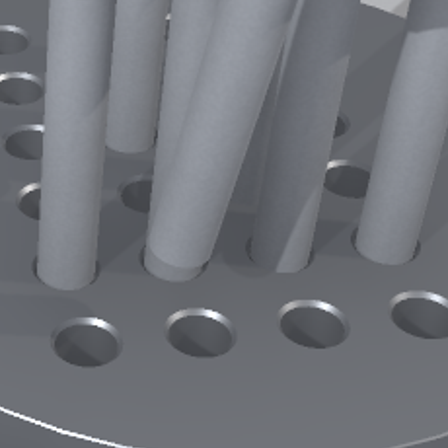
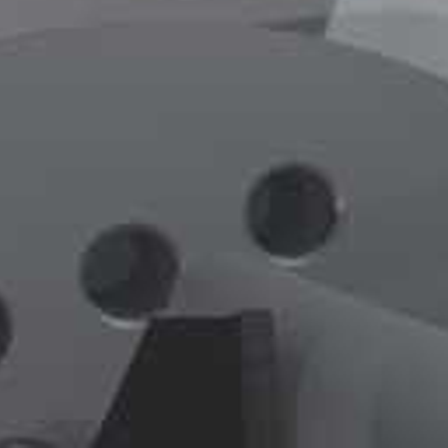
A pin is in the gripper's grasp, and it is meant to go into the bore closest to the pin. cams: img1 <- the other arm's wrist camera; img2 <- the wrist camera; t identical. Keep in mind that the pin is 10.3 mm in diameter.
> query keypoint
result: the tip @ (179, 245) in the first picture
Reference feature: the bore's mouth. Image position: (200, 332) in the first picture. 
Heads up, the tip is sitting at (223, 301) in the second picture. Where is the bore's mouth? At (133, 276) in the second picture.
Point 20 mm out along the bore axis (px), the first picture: (213, 241)
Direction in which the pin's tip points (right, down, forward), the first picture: [-0.10, 0.72, 0.69]
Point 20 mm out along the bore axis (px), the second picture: (175, 301)
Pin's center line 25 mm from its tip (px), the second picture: (267, 334)
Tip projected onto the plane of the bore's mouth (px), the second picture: (180, 280)
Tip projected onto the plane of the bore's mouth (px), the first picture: (169, 325)
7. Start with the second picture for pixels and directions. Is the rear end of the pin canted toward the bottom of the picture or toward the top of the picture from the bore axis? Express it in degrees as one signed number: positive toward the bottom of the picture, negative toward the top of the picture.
-2
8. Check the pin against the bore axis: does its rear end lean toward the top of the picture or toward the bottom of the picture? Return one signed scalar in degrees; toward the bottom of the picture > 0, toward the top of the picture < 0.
-2
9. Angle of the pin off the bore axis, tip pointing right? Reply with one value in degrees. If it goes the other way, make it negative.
8
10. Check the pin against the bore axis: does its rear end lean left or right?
Left
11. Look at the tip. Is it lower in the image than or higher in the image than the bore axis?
Lower
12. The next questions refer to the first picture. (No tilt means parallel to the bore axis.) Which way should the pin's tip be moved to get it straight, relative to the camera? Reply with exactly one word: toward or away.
toward
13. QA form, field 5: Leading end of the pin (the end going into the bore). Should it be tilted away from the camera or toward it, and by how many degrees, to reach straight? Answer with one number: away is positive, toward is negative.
-2°
